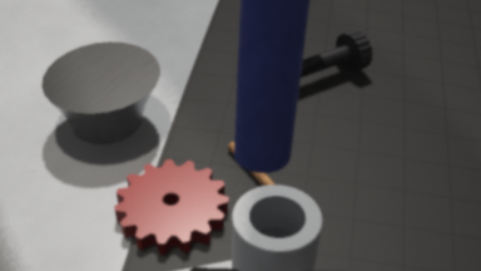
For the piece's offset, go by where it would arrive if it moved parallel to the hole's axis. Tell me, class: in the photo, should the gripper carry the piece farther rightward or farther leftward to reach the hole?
It should carry it farther rightward.
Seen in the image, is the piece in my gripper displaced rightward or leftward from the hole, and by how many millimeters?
Leftward, 6.8 mm
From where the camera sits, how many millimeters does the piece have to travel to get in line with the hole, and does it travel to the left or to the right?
6.8 mm, to the right
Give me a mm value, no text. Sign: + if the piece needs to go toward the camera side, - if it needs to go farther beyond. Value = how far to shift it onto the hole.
-3.7
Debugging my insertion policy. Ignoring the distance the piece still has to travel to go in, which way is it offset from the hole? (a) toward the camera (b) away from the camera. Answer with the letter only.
a
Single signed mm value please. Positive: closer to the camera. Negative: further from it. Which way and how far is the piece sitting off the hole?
3.7
